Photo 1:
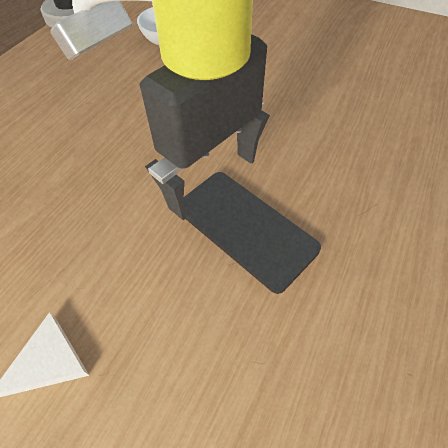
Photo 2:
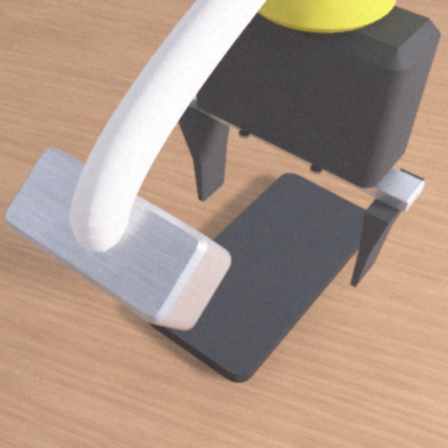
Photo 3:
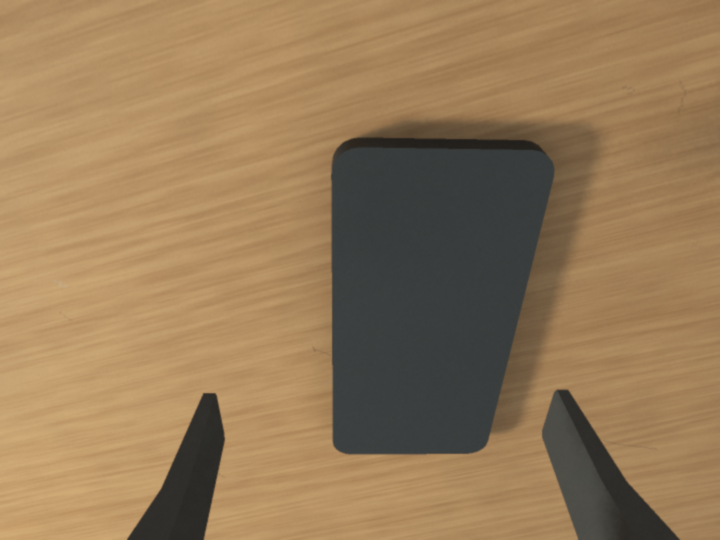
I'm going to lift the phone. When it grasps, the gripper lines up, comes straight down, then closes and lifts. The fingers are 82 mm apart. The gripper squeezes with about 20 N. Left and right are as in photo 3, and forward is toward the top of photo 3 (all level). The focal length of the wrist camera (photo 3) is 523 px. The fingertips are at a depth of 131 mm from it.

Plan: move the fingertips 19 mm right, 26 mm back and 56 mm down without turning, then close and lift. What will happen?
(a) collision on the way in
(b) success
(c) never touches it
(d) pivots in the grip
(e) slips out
c

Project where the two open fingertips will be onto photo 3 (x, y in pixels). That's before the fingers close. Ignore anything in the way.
[314, 341] and [536, 340]
